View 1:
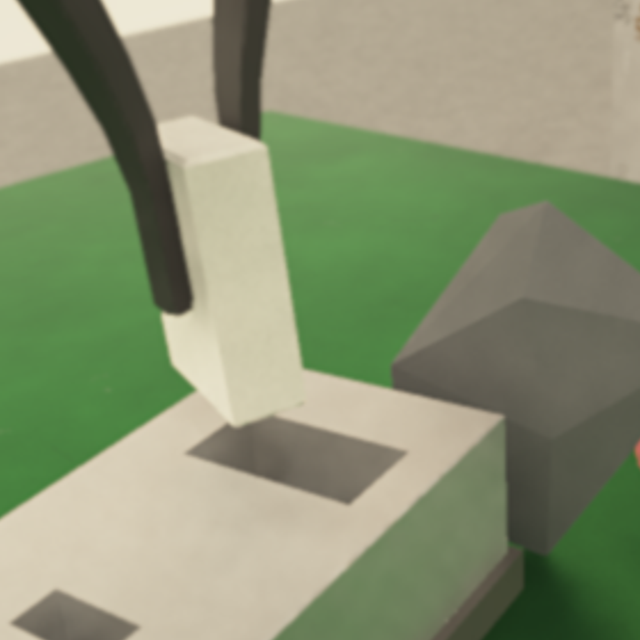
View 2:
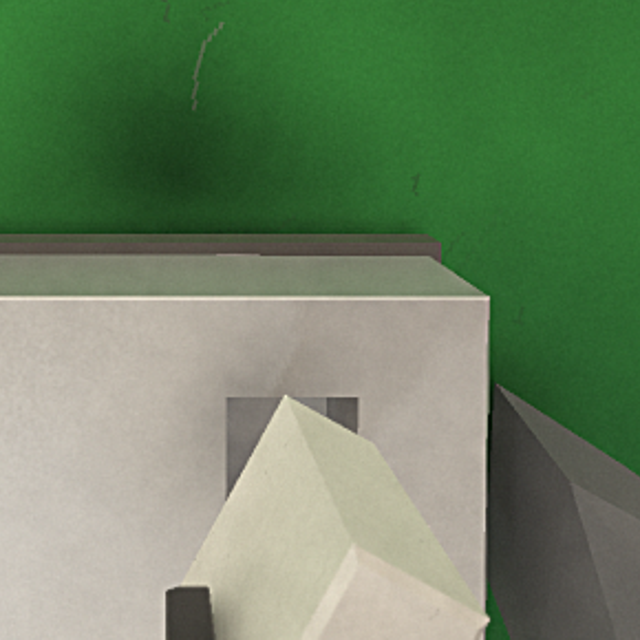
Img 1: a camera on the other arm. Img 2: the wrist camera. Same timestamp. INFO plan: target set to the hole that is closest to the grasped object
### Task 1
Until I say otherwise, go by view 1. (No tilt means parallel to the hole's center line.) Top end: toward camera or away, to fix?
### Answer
toward

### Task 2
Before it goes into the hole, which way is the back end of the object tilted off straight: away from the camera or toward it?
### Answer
The back end is tilted 2° away from the camera.

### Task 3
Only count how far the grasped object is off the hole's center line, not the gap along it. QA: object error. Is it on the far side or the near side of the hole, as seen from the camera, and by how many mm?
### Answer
Far side, 1 mm

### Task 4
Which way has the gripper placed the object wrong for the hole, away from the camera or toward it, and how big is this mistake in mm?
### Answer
Away from the camera, 1 mm.

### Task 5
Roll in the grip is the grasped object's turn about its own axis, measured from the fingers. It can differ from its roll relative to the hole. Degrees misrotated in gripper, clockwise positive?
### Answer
+29°

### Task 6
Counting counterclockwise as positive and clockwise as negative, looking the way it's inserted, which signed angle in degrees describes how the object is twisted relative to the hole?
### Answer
-29°

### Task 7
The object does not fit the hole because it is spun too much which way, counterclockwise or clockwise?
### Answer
clockwise

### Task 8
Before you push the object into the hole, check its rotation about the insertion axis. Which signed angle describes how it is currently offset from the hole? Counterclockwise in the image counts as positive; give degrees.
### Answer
-29°

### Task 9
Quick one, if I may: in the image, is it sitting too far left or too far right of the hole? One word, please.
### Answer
left

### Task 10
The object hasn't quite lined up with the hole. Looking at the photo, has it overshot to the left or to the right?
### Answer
It has overshot to the left.

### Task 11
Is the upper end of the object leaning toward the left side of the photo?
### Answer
Yes
